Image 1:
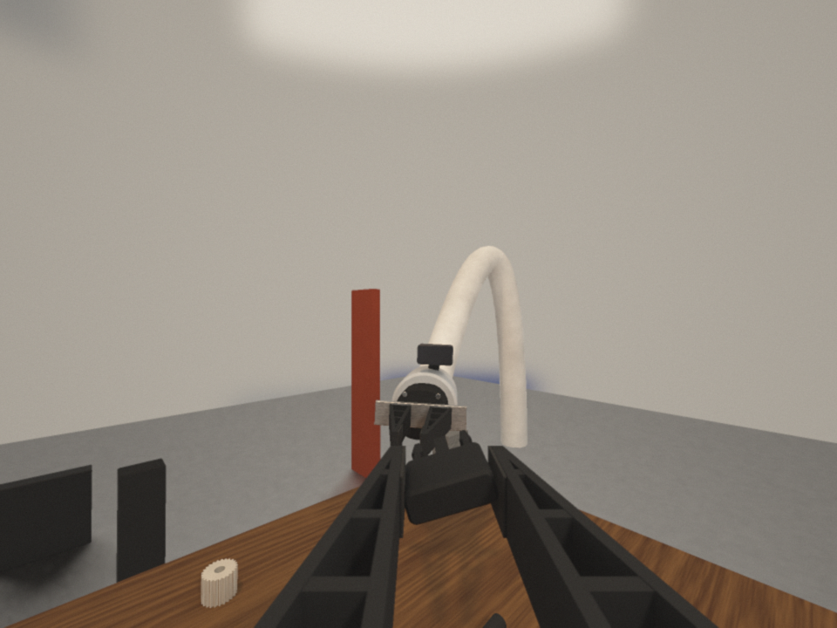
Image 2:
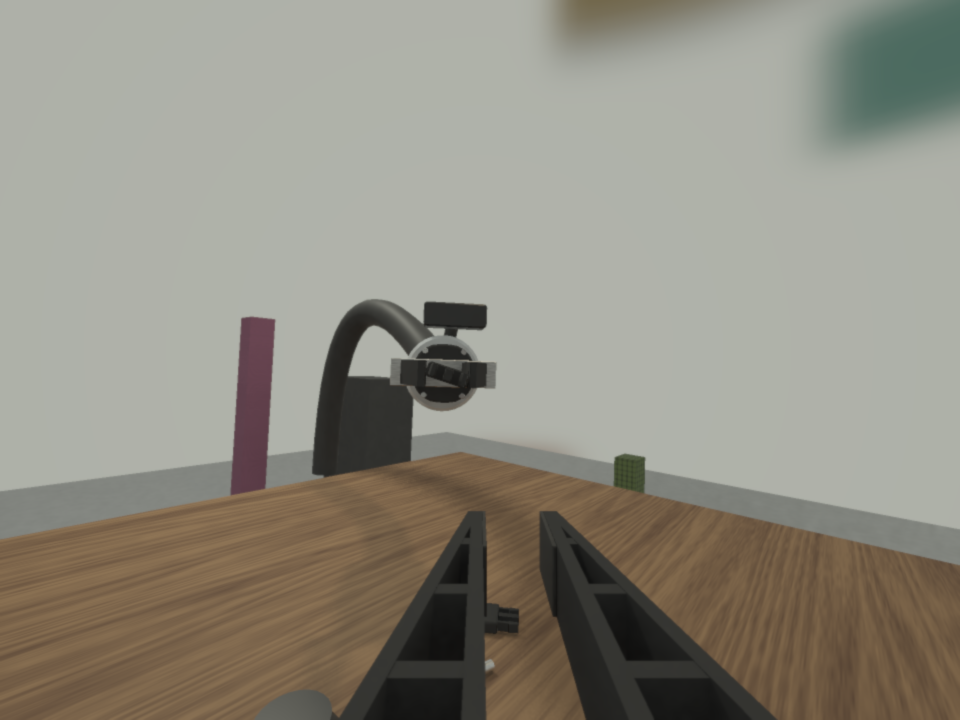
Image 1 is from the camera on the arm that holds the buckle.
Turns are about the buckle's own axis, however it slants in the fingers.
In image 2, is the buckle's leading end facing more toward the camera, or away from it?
Toward
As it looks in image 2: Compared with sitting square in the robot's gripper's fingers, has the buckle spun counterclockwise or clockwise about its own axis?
Clockwise
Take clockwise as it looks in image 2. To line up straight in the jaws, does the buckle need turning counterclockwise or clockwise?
Counterclockwise
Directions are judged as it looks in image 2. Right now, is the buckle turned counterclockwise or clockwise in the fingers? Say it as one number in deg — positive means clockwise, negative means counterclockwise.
16
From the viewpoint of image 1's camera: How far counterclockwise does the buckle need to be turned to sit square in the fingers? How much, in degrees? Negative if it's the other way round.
-16
